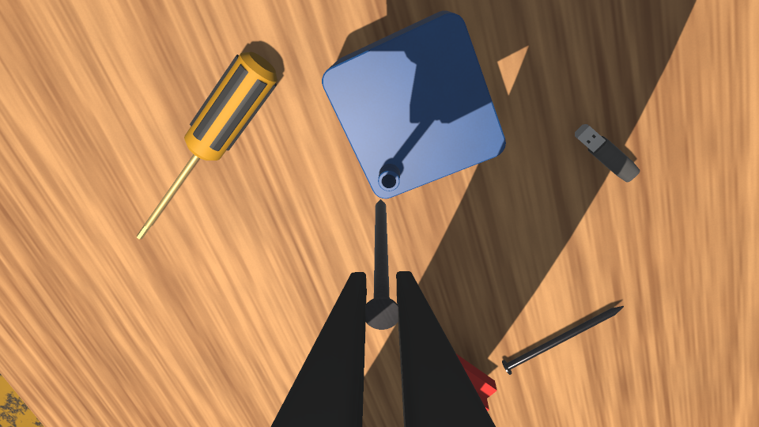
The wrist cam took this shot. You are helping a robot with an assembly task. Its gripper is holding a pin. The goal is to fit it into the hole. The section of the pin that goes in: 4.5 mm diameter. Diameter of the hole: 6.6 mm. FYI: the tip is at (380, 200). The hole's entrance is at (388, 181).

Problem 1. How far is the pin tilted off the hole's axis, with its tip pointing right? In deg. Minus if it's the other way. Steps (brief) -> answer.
Tip at (380, 200)
50 mm back along its center line: (381, 257)
If it were straight, that would be at (373, 259)
The difference has a component of 7.9 px right
At about 3.07 px/mm, that's 7.9 / 3.07 = 2.6 mm
Its back end leans asin(2.6 / 50) = 3° that way, so its tip points left
Answer: -3
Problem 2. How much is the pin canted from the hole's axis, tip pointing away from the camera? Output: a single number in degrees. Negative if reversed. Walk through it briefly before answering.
Tip at (380, 200)
50 mm back along its center line: (381, 257)
If it were straight, that would be at (373, 259)
The difference has a component of 2.9 px toward the camera
At about 2.67 px/mm, that's 2.9 / 2.67 = 1.1 mm
Its back end leans asin(1.1 / 50) = 1° that way, so its tip points away from the camera
Answer: +1
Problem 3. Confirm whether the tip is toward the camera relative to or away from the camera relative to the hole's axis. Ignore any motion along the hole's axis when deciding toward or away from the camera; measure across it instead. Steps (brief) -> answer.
Tip at (380, 200), hole at (388, 181)
Gap along the axis ≈ 12.9 mm
Pushed straight in, it lands at (382, 188)
Its miss has a component of 8.2 px away from the camera
Scale that way ≈ 2.1 px/mm
Offset = 8.2 / 2.1 = 3.9 mm
Answer: Away
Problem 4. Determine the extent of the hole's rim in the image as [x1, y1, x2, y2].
[381, 174, 396, 188]
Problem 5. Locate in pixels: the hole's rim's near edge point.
(389, 174)
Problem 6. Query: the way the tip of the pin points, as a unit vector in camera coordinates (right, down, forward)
[0.00, -0.40, 0.92]
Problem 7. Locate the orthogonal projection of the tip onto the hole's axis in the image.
(387, 192)
